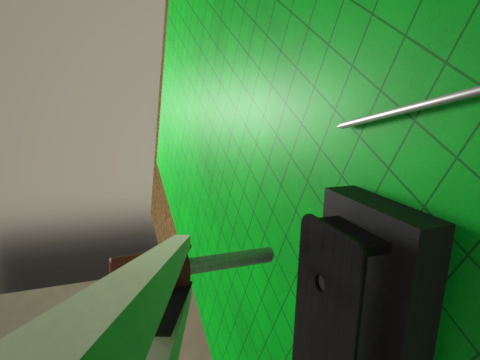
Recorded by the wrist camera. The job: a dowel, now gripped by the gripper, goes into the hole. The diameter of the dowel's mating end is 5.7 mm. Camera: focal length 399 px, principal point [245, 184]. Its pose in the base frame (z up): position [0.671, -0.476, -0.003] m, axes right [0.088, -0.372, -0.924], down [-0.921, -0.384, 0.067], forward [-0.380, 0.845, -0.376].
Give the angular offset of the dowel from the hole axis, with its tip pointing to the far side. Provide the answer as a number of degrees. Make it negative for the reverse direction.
0
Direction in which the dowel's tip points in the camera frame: [0.92, -0.07, 0.38]
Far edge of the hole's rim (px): [315, 283]
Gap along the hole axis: 7 mm

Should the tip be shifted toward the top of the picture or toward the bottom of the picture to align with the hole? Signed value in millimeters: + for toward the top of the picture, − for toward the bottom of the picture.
-12

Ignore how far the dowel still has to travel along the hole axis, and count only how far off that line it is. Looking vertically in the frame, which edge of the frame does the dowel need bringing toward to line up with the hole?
The bottom edge

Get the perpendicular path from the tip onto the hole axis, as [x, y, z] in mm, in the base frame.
[1.5, -22.1, 0.0]

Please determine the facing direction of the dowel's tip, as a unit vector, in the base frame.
[0.00, 0.00, -1.00]
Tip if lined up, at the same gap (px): [301, 286]
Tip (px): [271, 254]

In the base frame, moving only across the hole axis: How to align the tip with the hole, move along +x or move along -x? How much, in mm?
+x, 1 mm
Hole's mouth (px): [319, 283]

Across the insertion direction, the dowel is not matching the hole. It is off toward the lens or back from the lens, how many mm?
Back from the lens, 18 mm.
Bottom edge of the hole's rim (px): [321, 292]
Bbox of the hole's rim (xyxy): [314, 274, 324, 292]

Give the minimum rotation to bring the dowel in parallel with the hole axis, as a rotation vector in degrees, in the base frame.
[0, 0, 0]
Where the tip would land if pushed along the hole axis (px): [287, 251]
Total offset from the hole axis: 22 mm
